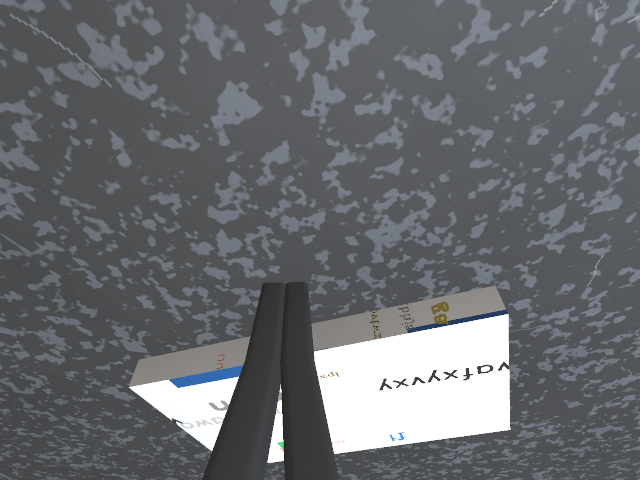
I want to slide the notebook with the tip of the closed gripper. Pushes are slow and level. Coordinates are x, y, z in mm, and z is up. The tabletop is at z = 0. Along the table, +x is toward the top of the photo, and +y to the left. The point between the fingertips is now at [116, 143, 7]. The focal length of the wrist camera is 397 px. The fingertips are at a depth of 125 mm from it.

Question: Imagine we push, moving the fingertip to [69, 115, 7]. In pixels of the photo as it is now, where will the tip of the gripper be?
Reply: [363, 373]

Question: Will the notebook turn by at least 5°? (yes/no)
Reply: yes
